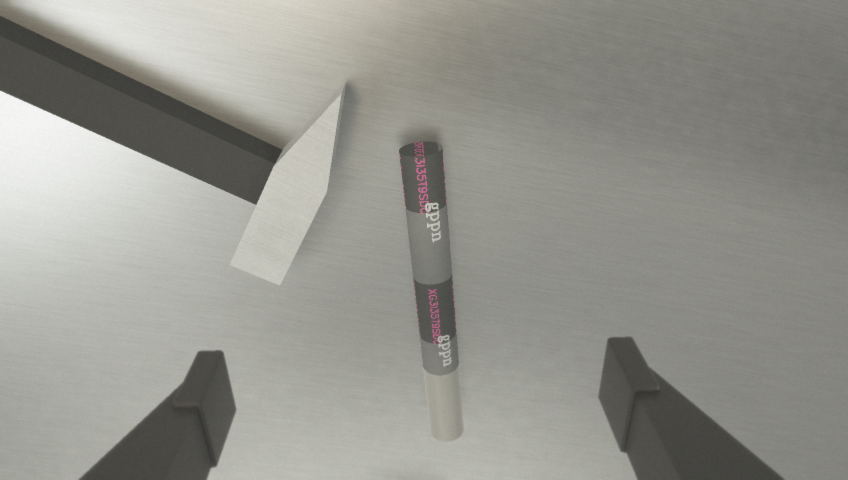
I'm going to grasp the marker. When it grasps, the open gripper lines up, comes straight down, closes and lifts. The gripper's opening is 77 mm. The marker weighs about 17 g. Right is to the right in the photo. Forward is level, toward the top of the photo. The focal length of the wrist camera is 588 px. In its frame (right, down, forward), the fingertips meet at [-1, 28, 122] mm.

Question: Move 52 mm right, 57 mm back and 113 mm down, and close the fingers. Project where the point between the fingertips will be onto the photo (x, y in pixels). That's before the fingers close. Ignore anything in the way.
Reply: [536, 297]

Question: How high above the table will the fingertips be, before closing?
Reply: 5 mm

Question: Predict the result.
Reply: A finger hits the marker on the way in.
